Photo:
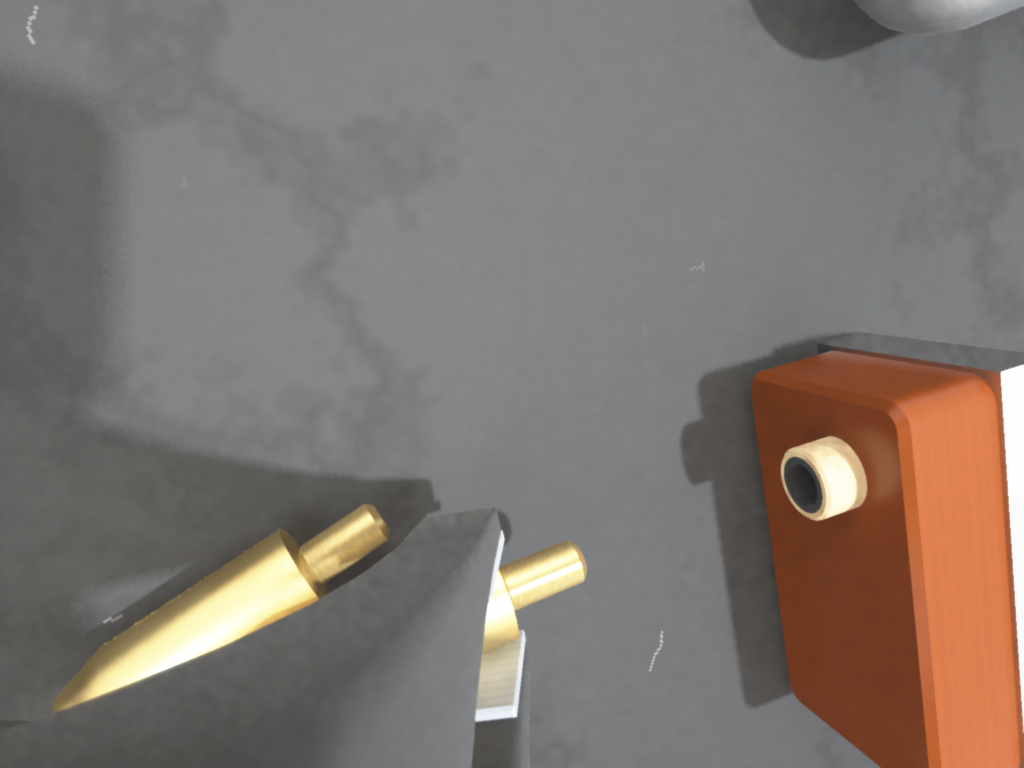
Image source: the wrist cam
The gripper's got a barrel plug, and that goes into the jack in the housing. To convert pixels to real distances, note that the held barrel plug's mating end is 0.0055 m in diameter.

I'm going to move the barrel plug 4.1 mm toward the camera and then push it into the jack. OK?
No. Swing the barrel plug's tail end 4 degrees up in the image, pivoting on its leading end. Then make that move, and push it straight in.

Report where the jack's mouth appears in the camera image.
[802, 484]

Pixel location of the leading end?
[580, 558]

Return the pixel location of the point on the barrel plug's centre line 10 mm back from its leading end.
[506, 588]

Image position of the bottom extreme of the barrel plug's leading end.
[586, 573]

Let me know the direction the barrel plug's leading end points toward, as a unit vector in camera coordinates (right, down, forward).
[0.92, -0.31, 0.25]

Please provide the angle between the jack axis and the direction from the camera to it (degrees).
58

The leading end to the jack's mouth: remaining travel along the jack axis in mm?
30.6 mm

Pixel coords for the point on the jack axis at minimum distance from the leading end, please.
[589, 556]

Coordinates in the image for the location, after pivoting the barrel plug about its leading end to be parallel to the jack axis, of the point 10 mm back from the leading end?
[505, 583]

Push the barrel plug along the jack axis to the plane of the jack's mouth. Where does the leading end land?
[786, 489]
